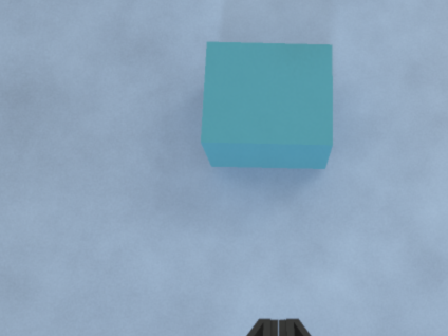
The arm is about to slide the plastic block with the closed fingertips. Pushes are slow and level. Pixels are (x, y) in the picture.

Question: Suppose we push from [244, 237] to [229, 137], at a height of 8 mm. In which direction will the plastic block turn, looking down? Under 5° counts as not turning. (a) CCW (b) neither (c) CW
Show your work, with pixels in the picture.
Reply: In the picture, it goes mostly up.
The center of mass is at [269, 108]. Projected to the push's height, it's at [269, 116].
The push's line passes left of the center of mass.
Pushing up, left of the center of mass, turns it clockwise.
Answer: c
